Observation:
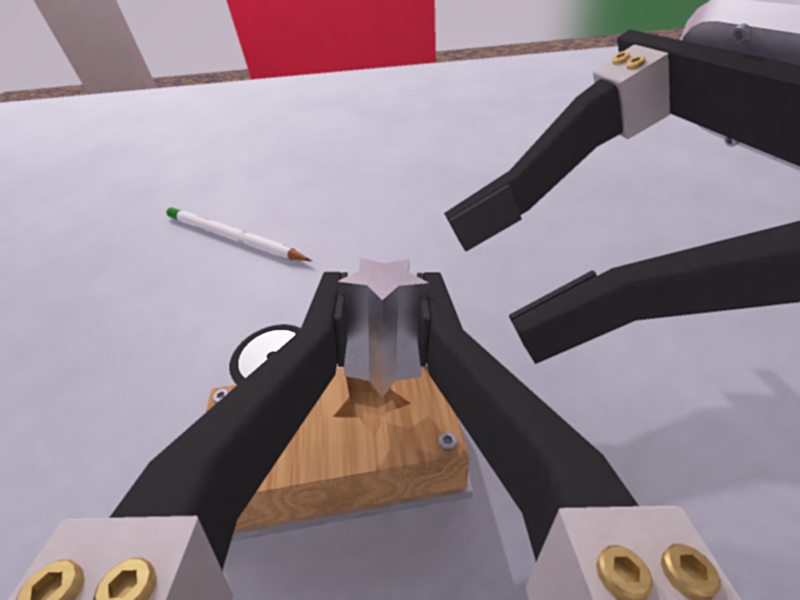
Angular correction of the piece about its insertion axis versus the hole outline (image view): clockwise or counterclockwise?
counterclockwise

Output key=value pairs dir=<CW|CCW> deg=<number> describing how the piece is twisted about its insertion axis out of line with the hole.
dir=CW deg=7

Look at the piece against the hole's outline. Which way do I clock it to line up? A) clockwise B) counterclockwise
B

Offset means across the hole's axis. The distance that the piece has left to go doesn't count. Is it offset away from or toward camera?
Toward

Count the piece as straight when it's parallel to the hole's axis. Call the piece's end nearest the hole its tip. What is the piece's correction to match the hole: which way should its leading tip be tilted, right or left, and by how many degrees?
Right, 9 degrees

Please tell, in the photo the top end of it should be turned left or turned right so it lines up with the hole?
left

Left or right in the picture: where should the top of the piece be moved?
Left

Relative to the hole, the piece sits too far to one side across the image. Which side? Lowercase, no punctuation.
right

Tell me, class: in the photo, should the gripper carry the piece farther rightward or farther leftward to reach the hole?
It should carry it farther leftward.

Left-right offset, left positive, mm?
-6.2 mm

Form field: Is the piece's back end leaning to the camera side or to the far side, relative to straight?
The back end leans 10° to the far side.

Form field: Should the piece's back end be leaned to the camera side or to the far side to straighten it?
The back end should be leaned 10° to the camera side.
